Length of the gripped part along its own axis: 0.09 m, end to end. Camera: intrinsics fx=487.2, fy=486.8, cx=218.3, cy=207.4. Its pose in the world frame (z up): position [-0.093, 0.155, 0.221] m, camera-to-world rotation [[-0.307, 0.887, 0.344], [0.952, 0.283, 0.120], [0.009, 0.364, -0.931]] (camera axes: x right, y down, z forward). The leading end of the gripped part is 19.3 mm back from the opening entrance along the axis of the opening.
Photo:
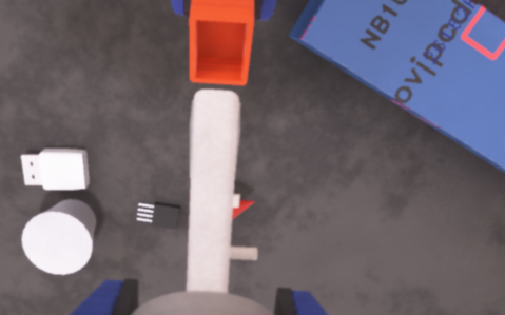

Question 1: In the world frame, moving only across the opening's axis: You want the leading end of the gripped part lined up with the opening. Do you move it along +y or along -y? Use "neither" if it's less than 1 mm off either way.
neither

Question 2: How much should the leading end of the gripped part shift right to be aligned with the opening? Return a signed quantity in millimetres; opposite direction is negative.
0.1

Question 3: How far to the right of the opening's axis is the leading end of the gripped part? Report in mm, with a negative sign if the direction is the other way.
-0.1

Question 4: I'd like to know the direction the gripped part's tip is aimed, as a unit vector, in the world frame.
[-0.51, -0.13, -0.85]

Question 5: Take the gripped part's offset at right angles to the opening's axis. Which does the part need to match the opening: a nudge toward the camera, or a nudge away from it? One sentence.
It needs a nudge toward the camera.

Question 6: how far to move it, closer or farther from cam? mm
closer, 0.8 mm

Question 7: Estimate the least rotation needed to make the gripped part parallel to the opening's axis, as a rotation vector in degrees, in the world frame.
[-1, 5, 0]

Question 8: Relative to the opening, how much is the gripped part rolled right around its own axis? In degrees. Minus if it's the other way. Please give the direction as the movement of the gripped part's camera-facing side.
0.0

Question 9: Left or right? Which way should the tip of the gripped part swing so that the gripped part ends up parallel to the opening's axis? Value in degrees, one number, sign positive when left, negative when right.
-0.5

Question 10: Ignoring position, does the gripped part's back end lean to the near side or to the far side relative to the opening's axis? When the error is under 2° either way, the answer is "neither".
Near side

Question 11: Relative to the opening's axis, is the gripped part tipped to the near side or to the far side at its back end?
Near side

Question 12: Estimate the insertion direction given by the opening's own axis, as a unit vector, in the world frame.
[-0.58, -0.13, -0.80]

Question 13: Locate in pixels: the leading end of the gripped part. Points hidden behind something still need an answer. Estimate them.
[215, 116]

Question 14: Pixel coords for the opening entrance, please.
[219, 52]

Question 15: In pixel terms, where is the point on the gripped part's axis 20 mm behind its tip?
[211, 188]

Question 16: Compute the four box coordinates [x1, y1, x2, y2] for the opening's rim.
[194, 19, 248, 81]

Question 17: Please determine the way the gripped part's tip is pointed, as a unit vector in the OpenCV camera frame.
[0.03, -0.80, 0.60]

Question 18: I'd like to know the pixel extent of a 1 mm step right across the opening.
4.3

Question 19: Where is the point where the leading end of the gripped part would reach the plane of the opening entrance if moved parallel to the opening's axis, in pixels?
[219, 55]

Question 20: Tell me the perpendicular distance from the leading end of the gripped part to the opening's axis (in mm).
0.8
